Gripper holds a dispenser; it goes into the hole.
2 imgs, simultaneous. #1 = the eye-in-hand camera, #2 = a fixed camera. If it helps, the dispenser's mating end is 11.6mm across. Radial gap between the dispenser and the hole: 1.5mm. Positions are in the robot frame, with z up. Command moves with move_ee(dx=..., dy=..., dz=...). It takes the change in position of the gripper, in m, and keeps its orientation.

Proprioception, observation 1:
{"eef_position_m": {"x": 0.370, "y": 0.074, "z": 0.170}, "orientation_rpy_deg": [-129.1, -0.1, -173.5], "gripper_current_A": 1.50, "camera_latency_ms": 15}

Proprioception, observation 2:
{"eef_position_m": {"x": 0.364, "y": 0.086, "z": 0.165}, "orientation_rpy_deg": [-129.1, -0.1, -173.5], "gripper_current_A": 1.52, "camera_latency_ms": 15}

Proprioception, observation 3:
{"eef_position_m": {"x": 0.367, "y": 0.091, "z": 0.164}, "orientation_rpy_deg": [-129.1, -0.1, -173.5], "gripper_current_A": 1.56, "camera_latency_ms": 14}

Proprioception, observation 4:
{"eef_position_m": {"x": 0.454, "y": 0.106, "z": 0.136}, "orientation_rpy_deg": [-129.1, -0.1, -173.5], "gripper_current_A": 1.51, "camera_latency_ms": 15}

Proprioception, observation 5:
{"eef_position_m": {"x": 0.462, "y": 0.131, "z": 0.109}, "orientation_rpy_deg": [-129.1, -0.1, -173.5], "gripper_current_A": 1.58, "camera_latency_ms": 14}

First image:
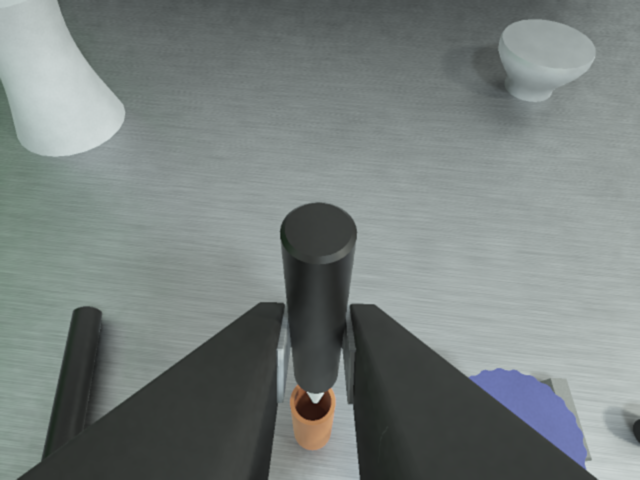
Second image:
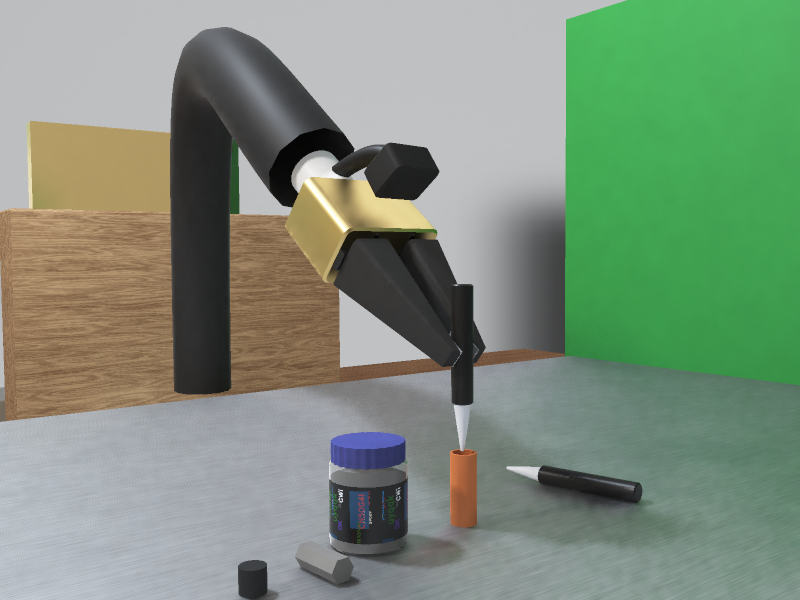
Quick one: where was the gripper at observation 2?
{"x": 0.364, "y": 0.086, "z": 0.165}
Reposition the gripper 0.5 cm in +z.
move_ee(dx=0.000, dy=0.000, dz=0.005)
